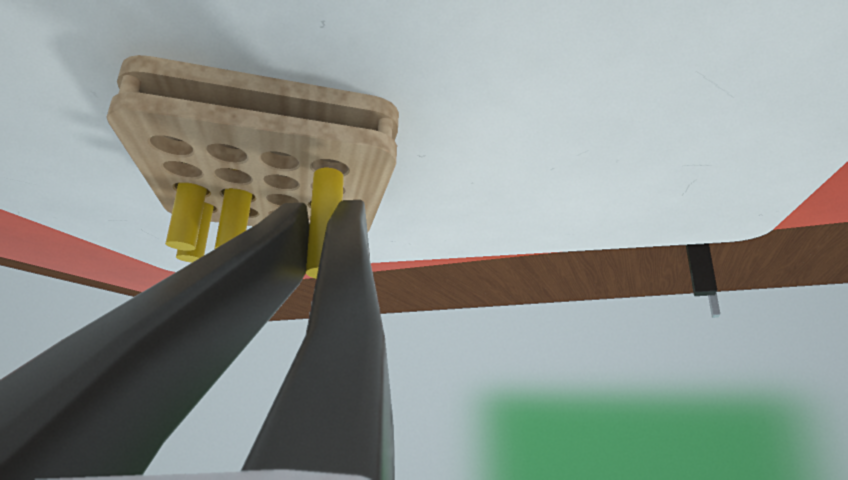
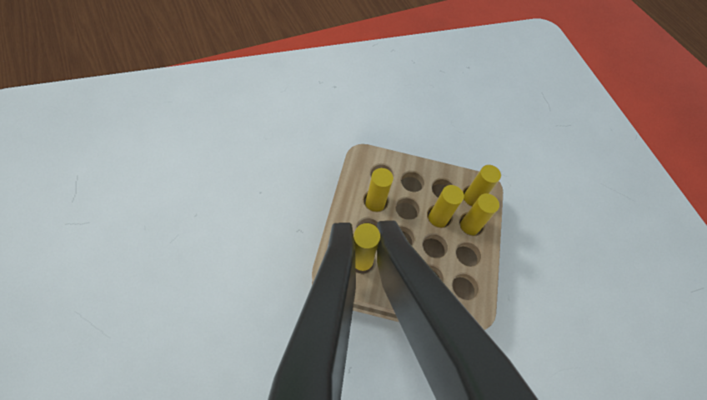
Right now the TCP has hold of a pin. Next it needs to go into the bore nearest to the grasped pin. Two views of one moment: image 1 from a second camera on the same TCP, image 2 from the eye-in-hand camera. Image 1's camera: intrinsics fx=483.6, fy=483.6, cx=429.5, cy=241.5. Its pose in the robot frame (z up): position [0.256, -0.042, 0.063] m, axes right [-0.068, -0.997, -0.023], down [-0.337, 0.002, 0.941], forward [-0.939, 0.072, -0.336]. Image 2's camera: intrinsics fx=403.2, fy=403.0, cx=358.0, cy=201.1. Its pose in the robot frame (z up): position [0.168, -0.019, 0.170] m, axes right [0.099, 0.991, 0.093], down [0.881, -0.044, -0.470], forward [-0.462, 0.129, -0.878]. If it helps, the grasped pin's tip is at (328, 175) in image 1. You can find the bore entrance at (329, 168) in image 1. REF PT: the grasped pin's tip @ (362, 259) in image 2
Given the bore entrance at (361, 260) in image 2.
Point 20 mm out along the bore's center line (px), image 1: (324, 219)
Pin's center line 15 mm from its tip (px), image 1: (326, 212)
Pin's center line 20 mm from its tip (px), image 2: (364, 248)
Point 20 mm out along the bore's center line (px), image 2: (366, 245)
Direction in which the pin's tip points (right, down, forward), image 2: [-0.04, 0.39, 0.92]
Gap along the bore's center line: 3.4 mm
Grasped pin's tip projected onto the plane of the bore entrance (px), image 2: (362, 262)
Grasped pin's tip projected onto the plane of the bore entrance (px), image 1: (329, 167)
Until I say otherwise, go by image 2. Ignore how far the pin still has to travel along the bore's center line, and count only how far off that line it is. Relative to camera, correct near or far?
Far
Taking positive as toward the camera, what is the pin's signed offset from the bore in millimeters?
+0.9 mm
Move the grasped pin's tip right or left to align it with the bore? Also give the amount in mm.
0.3 mm left
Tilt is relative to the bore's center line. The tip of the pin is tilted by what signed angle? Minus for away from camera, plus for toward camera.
-6°
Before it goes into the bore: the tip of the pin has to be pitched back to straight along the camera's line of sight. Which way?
Toward the lens
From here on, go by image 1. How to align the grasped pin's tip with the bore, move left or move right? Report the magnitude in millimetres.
0.2 mm right
